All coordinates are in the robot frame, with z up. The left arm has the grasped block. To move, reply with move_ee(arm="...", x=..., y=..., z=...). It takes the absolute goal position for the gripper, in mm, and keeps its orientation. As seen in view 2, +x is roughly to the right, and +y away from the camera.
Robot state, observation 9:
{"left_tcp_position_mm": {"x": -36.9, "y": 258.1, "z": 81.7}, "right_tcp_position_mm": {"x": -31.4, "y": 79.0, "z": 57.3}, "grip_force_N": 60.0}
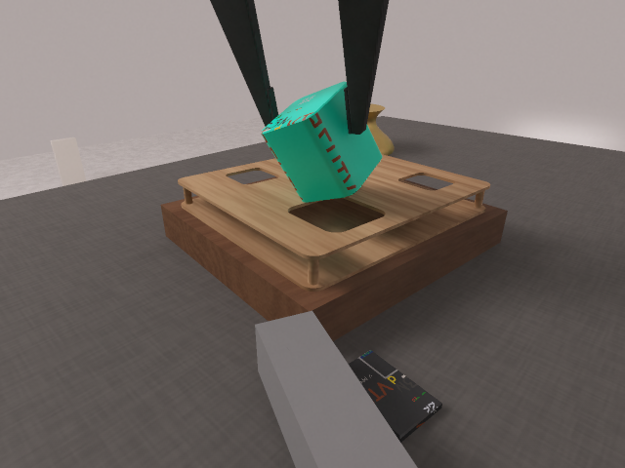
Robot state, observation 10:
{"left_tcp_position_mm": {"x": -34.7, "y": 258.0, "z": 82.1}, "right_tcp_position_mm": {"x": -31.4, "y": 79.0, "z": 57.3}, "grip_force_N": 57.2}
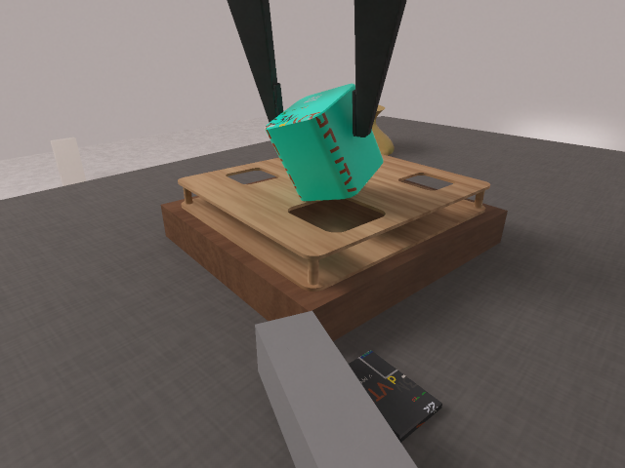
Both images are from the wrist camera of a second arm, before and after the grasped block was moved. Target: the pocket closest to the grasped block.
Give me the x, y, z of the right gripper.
{"x": -31.4, "y": 79.0, "z": 57.3}
